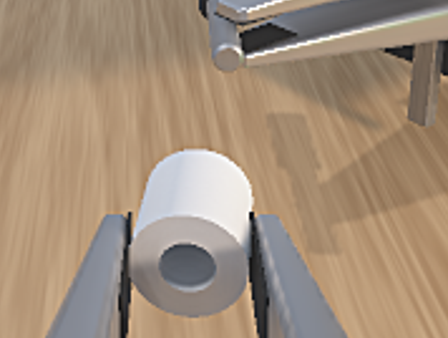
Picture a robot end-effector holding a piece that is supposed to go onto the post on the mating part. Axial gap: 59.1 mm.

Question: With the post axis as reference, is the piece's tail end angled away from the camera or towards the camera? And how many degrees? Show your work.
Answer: Leading end at (199, 195)
10 mm back along its center line: (193, 229)
If it were straight, that would be at (200, 230)
The difference has a component of 0.7 px towards the camera
At about 5.0 px/mm, that's 0.7 / 5.0 = 0.1 mm
Its tail end leans asin(0.1 / 10) = 1° that way, so its leading end points away from the camera
Answer: Towards, 1°
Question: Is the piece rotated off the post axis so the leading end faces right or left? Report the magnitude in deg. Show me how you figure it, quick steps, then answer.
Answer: Leading end at (199, 195)
10 mm back along its center line: (193, 229)
If it were straight, that would be at (200, 230)
The difference has a component of 7.2 px left
At about 5.93 px/mm, that's 7.2 / 5.93 = 1.2 mm
Its tail end leans asin(1.2 / 10) = 7° that way, so its leading end points right
Answer: Right, 7°
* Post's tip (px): (227, 59)
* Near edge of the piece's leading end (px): (193, 148)
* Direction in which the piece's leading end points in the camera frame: [0.13, -0.33, 0.94]
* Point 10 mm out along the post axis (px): (230, 76)
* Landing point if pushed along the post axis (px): (192, 59)
